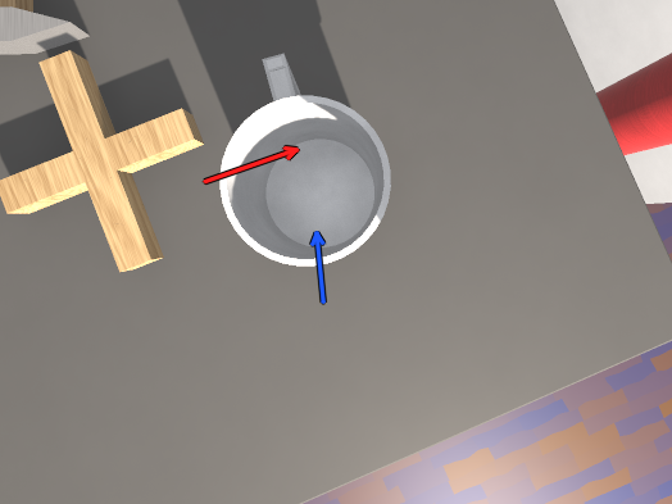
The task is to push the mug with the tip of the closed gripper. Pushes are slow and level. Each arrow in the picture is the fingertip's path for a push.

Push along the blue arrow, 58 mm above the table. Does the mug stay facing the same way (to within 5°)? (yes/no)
yes
